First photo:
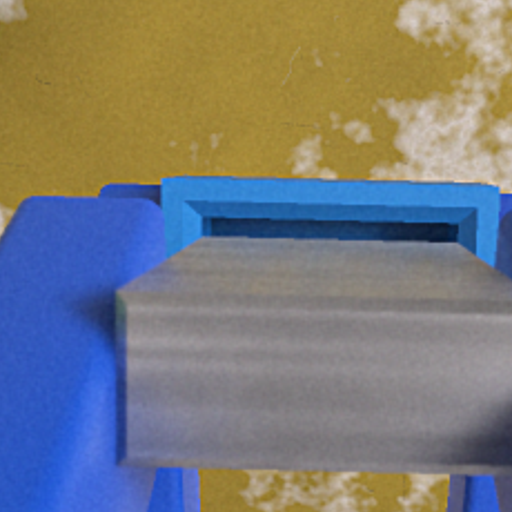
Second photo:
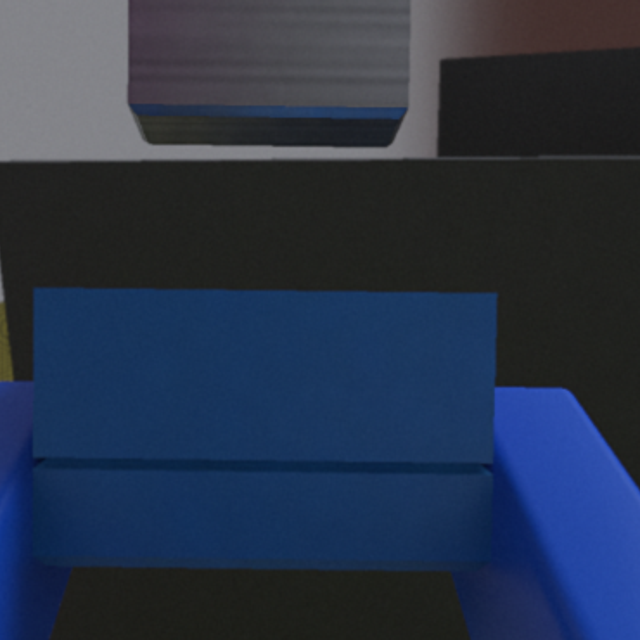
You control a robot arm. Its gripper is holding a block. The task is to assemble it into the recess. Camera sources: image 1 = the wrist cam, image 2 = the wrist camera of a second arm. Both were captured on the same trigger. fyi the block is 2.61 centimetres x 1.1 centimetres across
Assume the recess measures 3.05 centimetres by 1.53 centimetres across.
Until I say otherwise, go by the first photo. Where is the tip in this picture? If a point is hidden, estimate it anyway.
(328, 291)
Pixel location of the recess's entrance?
(328, 286)
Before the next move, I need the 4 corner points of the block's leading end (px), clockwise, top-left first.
(211, 243), (448, 249), (444, 339), (210, 333)
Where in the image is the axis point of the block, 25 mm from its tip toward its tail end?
(328, 323)
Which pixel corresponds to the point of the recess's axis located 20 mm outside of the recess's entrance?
(327, 306)
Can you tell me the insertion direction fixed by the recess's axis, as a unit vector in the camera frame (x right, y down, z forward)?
[0.00, -0.12, 0.99]
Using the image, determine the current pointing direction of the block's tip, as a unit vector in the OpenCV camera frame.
[0.00, -0.12, 0.99]
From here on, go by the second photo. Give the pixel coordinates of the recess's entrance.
(264, 308)
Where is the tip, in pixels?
(267, 132)
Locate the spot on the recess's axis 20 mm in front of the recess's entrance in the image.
(267, 101)
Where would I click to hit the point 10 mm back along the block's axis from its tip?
(269, 29)
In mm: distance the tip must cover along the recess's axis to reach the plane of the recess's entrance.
17.4 mm
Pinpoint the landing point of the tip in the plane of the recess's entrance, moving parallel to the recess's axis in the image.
(265, 310)
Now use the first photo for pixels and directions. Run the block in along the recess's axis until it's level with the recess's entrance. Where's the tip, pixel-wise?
(329, 276)
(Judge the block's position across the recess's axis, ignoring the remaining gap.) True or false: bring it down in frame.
True
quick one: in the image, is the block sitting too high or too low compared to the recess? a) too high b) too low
a
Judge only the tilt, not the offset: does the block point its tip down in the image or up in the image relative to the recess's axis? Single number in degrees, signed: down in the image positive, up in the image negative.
0
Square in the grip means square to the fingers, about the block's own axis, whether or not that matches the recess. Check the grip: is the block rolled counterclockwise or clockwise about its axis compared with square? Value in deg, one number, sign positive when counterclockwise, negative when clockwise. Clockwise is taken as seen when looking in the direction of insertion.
0
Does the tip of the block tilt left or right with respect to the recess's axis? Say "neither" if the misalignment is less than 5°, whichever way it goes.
neither
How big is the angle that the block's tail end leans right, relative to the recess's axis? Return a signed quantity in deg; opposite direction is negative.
0
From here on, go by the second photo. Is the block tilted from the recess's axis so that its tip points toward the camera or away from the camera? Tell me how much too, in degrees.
0°
